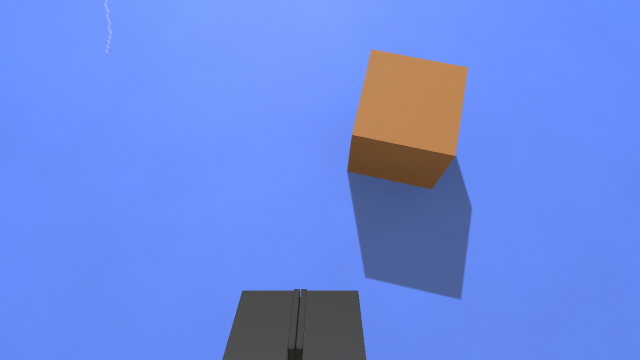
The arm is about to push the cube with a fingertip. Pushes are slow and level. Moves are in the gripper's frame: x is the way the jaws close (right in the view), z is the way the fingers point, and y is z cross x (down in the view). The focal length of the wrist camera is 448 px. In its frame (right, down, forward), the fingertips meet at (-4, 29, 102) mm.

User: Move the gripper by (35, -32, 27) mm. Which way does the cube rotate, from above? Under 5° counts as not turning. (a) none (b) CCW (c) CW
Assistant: b
